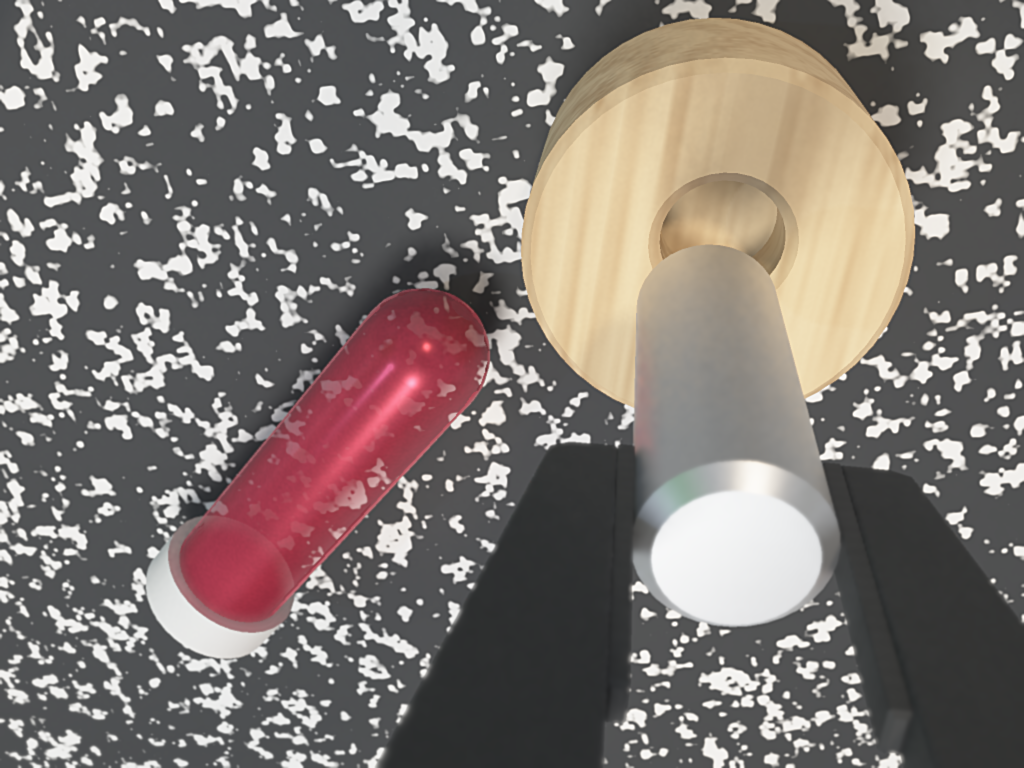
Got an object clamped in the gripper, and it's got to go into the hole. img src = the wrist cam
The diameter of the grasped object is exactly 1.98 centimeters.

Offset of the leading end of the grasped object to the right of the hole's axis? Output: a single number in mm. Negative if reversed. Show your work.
Tip at [705, 304], hole at [722, 244]
Gap along the axis ≈ 20.9 mm
Pushed straight in, it lands at [699, 250]
Its miss has a component of 23.8 px to the left
Scale that way ≈ 6.38 px/mm
Offset = 23.8 / 6.38 = 3.7 mm
Answer: -3.7
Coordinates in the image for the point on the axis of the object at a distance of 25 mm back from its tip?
[715, 388]
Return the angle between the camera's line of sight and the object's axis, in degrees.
24
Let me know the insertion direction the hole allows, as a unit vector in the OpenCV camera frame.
[0.11, -0.48, 0.87]
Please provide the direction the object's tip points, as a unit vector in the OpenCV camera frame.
[0.11, -0.48, 0.87]
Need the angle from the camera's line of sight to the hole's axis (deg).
21
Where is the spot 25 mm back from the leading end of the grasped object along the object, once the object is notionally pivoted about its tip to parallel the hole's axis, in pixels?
[715, 388]
